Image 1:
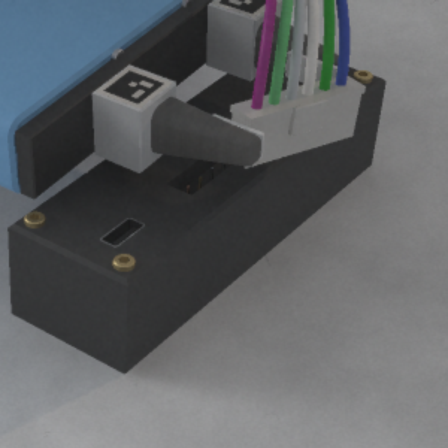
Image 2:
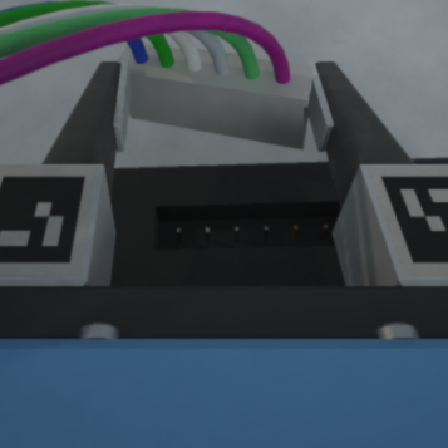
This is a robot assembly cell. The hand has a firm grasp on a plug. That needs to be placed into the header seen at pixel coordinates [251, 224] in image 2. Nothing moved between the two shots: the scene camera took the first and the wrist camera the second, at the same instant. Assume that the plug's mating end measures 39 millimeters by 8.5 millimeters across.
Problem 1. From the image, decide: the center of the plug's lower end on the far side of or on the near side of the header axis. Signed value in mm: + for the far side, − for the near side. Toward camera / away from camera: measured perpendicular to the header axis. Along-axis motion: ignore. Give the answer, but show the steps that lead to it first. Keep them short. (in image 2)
Image 2: leading end at (216, 118), header at (251, 224)
Image 1: leading end at (290, 146), header at (218, 159)
Let g be the gap along the axis, d the offset away from image 2's camera, and s the offset to the right in image 2
s ≈ -7.5 mm
In image 2 it looks 20.6 mm out along the axis: 0.46 g + 0.89 d + 0.07 s = 20.6
In image 1 it looks 4.8 mm out along the axis: 0.84 g - 0.33 d - 0.44 s = 4.8
Solving: g = 9.2 mm, d = 19.0 mm
Final answer: 19.0

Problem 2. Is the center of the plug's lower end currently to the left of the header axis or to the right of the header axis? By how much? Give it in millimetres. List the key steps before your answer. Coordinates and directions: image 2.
Leading end at (216, 118), header at (251, 224)
Gap along the axis ≈ 9.4 mm
Pushed straight in, it lands at (217, 143)
Its miss has a component of 34.4 px left
Scale that way ≈ 4.58 px/mm
Offset = 34.4 / 4.58 = 7.5 mm
Final answer: left, 7.5 mm

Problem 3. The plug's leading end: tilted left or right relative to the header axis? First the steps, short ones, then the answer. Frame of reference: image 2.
Leading end at (216, 118)
10 mm back along its center line: (211, 88)
If it were straight, that would be at (215, 88)
The difference has a component of 4.0 px left
At about 4.74 px/mm, that's 4.0 / 4.74 = 0.8 mm
Its upper end leans asin(0.8 / 10) = 5° that way, so its leading end points right
Final answer: right

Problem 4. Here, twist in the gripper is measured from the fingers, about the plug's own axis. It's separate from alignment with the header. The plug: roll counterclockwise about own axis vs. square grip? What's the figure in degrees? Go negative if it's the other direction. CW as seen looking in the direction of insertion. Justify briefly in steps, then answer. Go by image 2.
Across its leading end, its midline runs from (138, 104) to (305, 133)
Square in the fingers, that would run from (131, 126) to (304, 109)
So it's rolled about 19° clockwise
Final answer: -19

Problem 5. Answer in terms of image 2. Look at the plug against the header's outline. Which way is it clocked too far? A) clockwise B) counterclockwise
A

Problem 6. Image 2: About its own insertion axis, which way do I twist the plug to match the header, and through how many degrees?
Counterclockwise, through 18 degrees.

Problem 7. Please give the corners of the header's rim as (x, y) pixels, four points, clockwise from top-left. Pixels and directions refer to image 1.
(166, 184), (243, 125), (269, 135), (191, 195)

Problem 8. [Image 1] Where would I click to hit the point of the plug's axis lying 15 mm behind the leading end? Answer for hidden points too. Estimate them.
(298, 98)

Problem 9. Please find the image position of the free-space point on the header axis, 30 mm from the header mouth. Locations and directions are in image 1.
(226, 69)

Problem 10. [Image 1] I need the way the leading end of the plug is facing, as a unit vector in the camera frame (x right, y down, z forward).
[-0.01, 0.78, 0.62]

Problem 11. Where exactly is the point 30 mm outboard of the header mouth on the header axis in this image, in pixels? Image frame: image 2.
(256, 132)

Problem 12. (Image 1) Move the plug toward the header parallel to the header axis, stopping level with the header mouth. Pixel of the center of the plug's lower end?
(286, 173)
